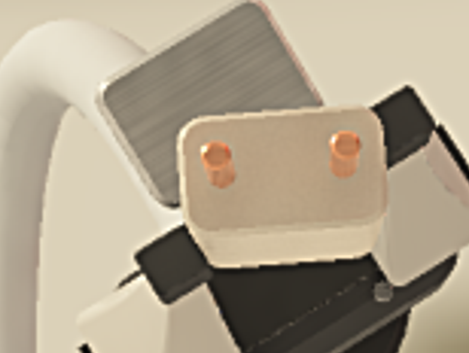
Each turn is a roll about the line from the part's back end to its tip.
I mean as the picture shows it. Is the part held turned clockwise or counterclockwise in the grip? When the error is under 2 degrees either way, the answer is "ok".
clockwise

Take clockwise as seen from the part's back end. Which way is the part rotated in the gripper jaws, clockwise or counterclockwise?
counterclockwise

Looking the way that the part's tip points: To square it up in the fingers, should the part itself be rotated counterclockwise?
no

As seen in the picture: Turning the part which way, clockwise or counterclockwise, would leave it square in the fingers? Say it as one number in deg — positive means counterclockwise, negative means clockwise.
28
